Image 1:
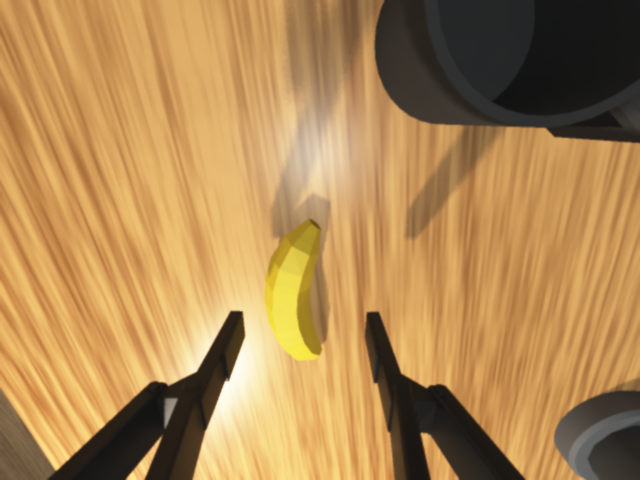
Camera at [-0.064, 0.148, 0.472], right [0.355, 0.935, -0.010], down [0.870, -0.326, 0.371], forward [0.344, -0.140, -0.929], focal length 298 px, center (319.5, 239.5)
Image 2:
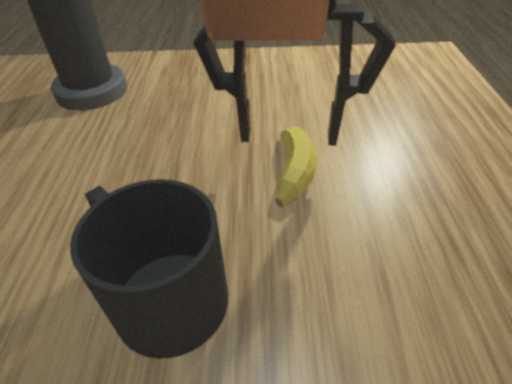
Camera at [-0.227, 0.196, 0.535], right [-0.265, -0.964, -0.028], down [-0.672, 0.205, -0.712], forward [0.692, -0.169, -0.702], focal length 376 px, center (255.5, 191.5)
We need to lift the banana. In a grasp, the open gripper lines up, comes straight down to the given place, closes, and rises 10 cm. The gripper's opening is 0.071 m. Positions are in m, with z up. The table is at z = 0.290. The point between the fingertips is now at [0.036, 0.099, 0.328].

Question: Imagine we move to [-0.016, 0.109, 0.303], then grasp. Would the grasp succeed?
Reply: No.
